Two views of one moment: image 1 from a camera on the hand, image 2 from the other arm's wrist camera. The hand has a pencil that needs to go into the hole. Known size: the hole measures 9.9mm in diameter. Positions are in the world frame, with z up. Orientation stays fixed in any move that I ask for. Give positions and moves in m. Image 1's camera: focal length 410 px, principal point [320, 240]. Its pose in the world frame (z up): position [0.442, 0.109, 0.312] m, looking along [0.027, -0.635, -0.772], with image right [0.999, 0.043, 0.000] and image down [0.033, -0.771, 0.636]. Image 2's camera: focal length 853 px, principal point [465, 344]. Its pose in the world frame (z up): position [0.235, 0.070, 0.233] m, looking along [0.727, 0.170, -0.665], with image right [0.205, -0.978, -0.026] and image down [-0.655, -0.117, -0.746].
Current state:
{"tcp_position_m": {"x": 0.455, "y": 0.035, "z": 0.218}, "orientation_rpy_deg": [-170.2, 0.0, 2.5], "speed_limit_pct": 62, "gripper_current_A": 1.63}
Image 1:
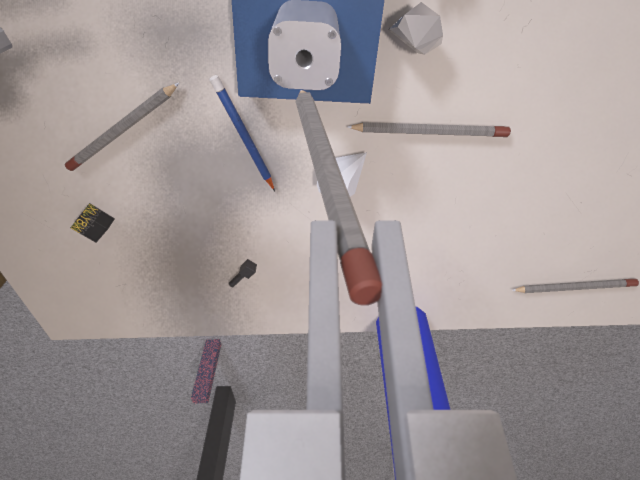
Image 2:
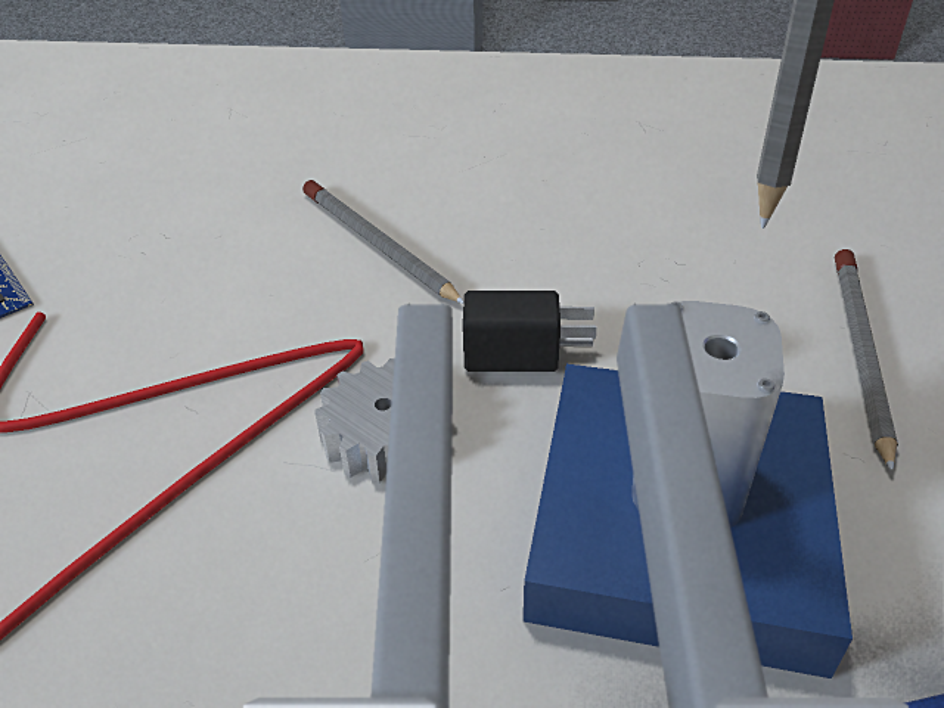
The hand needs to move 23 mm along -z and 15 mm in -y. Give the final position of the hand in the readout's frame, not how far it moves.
{"x": 0.455, "y": 0.020, "z": 0.195}
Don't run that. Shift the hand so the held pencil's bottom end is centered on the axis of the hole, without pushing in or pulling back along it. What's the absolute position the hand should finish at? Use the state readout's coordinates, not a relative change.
{"x": 0.455, "y": 0.038, "z": 0.218}
